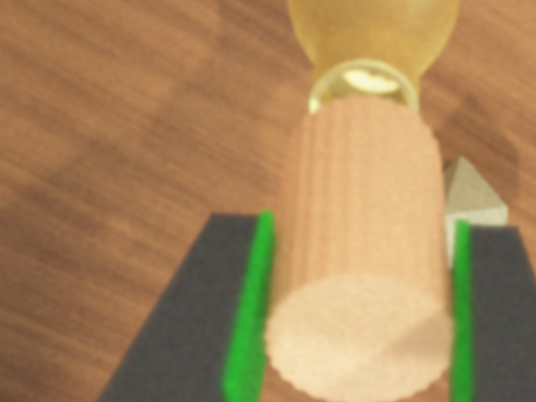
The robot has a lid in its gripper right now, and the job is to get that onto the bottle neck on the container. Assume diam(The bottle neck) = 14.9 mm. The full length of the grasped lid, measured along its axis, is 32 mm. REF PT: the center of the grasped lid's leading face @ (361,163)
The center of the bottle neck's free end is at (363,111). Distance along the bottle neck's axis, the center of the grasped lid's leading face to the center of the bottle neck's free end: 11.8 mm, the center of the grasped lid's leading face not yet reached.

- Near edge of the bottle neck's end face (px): (367,62)
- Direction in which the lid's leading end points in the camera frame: [0.00, -0.72, 0.70]
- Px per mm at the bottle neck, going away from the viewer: 6.3
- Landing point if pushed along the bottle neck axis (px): (366,112)
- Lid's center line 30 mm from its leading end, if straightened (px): (348,330)
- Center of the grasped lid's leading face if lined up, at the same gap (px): (359,162)
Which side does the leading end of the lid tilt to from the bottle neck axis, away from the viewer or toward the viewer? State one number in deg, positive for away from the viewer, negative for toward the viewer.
0
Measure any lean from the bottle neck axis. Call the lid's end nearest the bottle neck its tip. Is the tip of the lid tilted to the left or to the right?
The tip is tilted to the left.
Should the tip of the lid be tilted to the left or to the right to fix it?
The tip should be tilted to the right.
